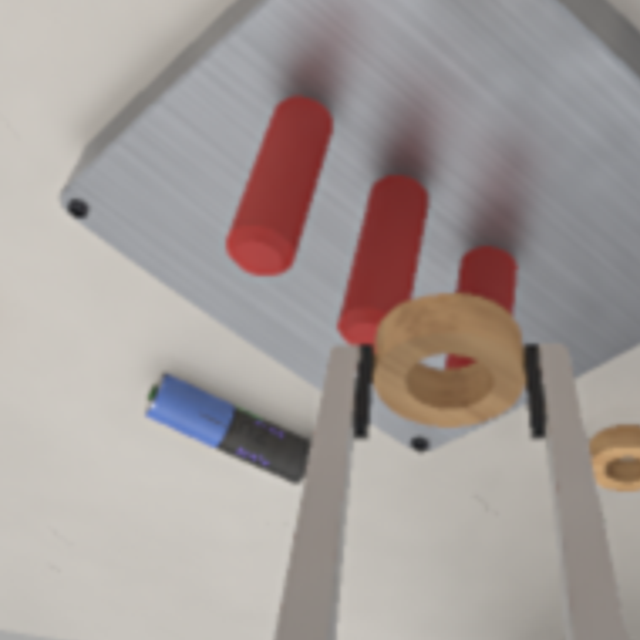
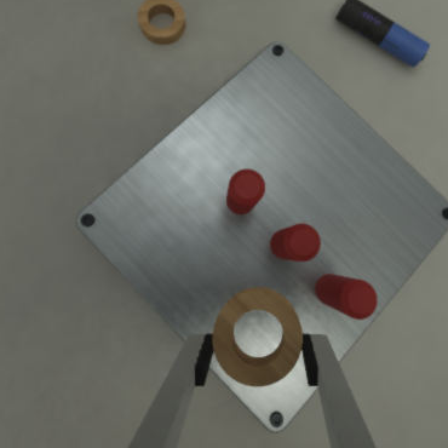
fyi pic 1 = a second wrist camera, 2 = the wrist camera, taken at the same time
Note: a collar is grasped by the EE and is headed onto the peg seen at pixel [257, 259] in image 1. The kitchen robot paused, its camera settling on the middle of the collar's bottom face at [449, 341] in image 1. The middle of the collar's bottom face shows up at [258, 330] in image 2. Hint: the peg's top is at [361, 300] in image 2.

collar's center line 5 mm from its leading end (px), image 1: [449, 366]
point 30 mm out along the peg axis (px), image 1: [214, 392]
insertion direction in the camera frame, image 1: [0.11, -0.59, 0.80]
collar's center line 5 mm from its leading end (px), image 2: [257, 334]
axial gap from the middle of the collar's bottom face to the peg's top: 19 mm
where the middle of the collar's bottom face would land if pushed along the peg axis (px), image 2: [252, 319]
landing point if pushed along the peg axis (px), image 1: [461, 255]
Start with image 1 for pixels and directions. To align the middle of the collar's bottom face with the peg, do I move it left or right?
left
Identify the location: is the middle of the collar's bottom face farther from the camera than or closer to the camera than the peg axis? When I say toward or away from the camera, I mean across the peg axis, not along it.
closer
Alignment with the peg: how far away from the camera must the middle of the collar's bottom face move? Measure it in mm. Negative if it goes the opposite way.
+13
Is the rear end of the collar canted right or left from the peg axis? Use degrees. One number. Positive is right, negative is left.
+6
